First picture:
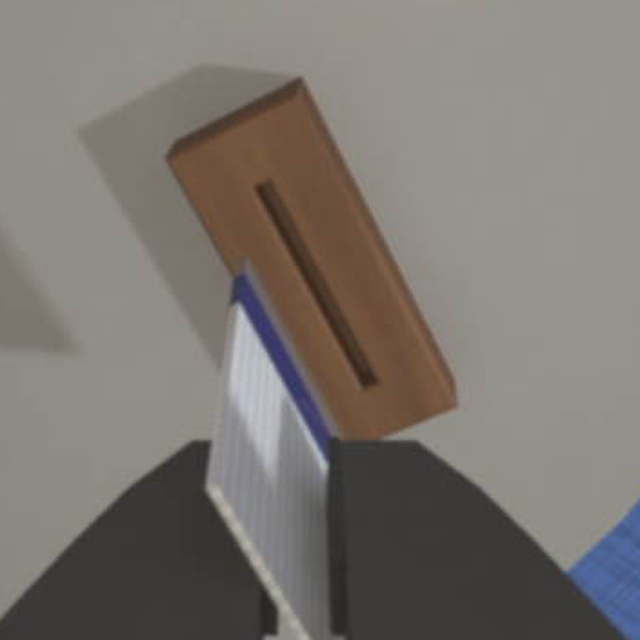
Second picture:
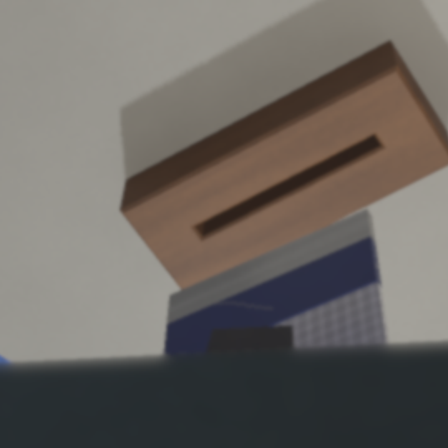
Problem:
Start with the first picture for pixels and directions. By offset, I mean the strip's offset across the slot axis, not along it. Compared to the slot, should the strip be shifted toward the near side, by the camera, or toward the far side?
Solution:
Toward the near side, 2.2 mm.
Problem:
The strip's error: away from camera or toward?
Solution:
Away from the camera.
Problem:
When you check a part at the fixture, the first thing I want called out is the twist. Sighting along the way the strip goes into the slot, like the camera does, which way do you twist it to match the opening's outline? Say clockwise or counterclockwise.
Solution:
counterclockwise
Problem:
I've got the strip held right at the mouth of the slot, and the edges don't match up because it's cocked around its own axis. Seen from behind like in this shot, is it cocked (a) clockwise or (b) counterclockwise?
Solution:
a
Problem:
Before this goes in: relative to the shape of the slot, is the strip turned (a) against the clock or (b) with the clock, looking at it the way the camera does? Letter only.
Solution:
b
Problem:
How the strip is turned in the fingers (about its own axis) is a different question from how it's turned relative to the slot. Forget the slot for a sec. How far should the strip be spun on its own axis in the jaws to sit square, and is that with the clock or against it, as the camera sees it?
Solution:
26 degrees with the clock
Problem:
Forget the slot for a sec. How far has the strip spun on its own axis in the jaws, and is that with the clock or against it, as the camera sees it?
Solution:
26 degrees against the clock
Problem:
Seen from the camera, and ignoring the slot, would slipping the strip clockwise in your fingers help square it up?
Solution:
Yes
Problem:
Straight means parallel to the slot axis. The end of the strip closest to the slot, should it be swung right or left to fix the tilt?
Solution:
It should be swung right.
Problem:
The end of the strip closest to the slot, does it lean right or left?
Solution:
It leans left.
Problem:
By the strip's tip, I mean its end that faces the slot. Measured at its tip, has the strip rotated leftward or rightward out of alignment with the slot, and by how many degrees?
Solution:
Leftward, 4°
